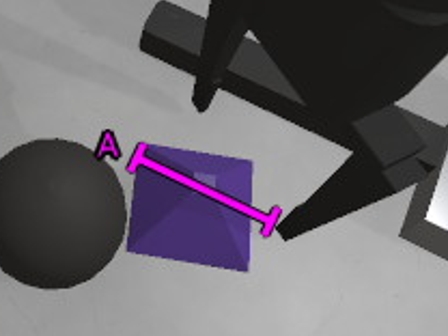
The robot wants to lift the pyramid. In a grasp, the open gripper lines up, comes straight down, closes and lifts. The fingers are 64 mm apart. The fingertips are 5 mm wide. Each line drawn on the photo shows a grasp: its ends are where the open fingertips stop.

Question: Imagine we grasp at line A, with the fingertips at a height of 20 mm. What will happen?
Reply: It slips out of the fingers as they lift.
